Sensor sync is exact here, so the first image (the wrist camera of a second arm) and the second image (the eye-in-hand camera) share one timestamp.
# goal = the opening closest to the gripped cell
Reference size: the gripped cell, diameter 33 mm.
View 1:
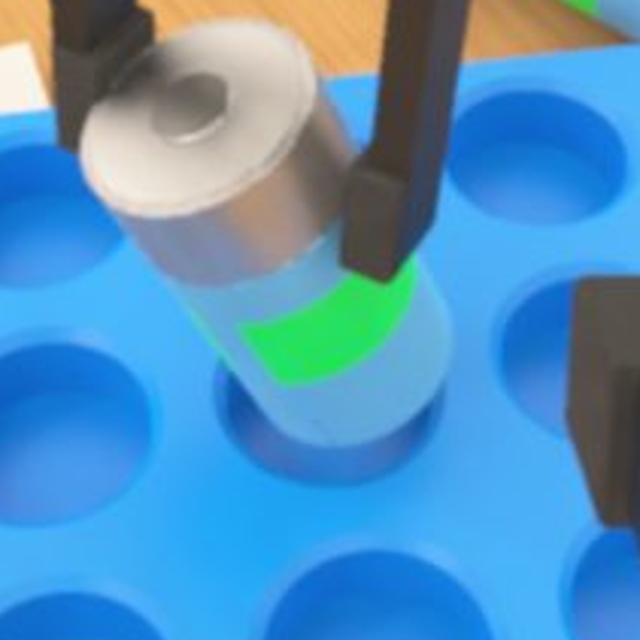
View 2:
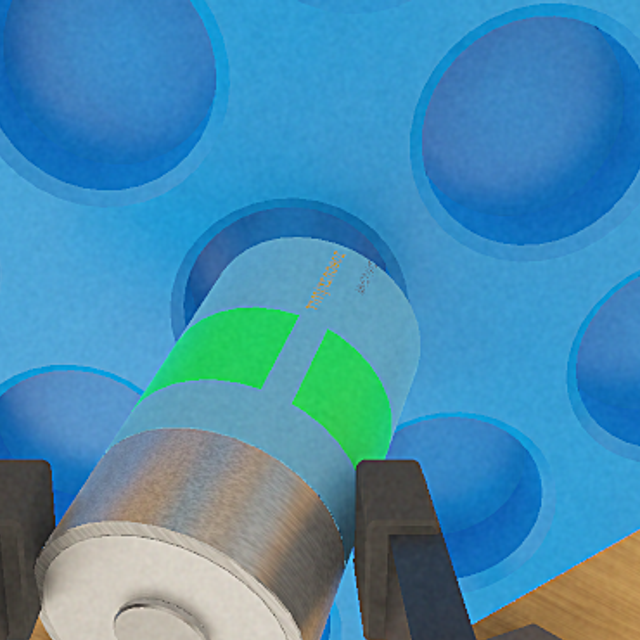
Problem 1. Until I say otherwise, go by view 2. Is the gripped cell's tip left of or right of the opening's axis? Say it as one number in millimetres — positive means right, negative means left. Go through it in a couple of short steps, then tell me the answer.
Tip at [313, 332], opening at [289, 314]
Gap along the axis ≈ 9.8 mm
Pushed straight in, it lands at [311, 307]
Its miss has a component of 22.8 px right
Scale that way ≈ 6.27 px/mm
Offset = 22.8 / 6.27 = 3.6 mm
Answer: 3.6

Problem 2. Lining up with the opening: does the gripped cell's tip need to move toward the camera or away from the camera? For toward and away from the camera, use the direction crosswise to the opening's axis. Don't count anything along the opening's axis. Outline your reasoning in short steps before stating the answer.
View 2: tip at [313, 332], opening at [289, 314]
View 1: tip at [353, 355], opening at [329, 385]
Let g be the gap along the axis, d the offset away from view 2's camera, and s the offset to the right in view 2
s ≈ 3.6 mm
In view 2 it looks 2.8 mm out along the axis: 0.39 g + 0.92 d - 0.02 s = 2.8
In view 1 it looks 4.9 mm out along the axis: 0.55 g - 0.76 d - 0.34 s = 4.9
Solving: g = 9.7 mm, d = -1.0 mm
Answer: away

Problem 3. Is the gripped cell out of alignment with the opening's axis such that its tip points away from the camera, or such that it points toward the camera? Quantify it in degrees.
toward, 10°

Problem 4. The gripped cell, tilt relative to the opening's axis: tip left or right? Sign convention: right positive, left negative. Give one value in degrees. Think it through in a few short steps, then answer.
Tip at [313, 332]
50 mm back along its center line: [198, 564]
If it were straight, that would be at [327, 512]
The difference has a component of 134.3 px left
At about 8.65 px/mm, that's 134.3 / 8.65 = 15.5 mm
Its back end leans asin(15.5 / 50) = 18° that way, so its tip points right
Answer: 18
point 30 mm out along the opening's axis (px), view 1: [330, 273]
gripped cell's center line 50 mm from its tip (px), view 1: [228, 163]
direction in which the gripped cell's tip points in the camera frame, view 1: [0.35, 0.57, 0.74]
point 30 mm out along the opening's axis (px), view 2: [292, 400]
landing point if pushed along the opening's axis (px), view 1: [352, 389]

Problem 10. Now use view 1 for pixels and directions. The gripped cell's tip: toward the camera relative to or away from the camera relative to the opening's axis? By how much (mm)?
toward, 0.6 mm

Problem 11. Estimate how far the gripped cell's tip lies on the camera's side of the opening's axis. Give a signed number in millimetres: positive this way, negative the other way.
0.6

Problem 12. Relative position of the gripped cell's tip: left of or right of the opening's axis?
right

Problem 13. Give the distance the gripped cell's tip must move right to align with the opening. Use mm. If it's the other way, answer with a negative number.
-3.7
